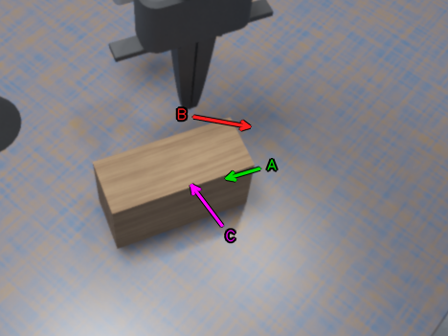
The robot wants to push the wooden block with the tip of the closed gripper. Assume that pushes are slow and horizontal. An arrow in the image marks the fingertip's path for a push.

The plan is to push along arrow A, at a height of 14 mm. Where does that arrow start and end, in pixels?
From (259, 168) to (226, 178)

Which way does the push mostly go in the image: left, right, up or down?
left

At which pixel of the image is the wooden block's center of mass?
(173, 183)

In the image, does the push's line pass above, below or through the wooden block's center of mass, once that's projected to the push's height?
Through it

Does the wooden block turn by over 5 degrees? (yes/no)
no
